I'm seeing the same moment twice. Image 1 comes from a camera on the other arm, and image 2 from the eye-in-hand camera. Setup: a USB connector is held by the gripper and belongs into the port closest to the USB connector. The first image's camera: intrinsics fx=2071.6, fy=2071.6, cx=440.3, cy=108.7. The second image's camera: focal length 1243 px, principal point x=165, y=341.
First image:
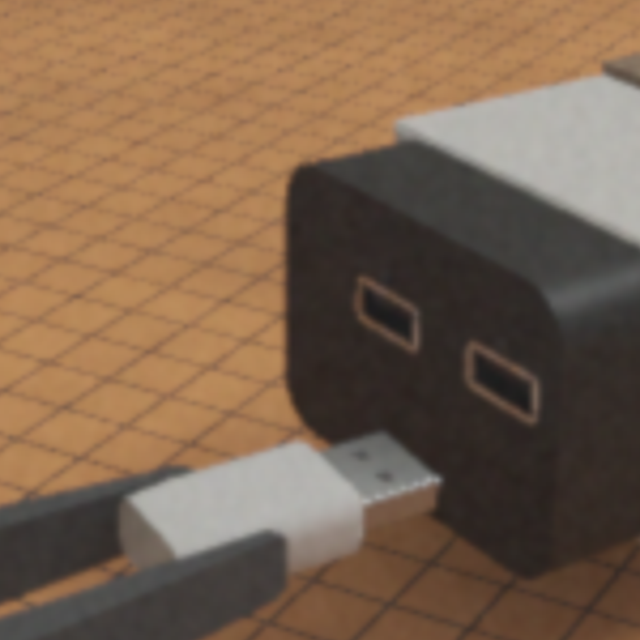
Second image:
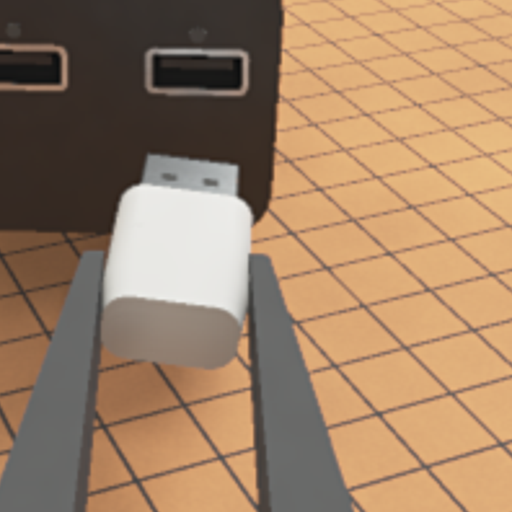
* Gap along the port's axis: 14.1 mm
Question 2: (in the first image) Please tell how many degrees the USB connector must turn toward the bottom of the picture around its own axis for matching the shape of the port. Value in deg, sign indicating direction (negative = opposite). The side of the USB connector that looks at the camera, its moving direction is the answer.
-6
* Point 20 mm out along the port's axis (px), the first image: x=373, y=423
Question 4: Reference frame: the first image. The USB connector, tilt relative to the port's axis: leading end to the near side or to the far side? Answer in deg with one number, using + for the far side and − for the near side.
-1
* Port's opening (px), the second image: x=196, y=72
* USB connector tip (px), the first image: x=409, y=469
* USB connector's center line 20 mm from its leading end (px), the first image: x=271, y=513
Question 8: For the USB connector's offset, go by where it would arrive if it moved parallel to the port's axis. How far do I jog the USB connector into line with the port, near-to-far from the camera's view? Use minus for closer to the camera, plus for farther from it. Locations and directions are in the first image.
-4.8 mm
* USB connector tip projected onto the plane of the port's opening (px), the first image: x=497, y=439
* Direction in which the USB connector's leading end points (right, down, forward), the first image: [0.81, -0.17, 0.56]
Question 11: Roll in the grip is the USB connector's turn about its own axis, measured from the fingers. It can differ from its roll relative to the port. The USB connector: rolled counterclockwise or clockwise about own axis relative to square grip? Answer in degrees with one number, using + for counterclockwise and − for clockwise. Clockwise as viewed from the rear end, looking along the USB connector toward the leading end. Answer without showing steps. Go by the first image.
-6
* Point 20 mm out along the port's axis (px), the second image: x=192, y=137
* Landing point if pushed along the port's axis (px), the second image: x=193, y=127
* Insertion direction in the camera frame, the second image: [0.05, -0.58, 0.81]
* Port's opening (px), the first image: x=501, y=382
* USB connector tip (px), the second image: x=190, y=174
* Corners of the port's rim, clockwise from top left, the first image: x=471, y=345, x=534, y=382, x=532, y=419, x=470, y=381
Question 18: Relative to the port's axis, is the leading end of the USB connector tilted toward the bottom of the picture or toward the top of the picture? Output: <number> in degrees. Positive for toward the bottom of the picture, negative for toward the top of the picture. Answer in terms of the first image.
1
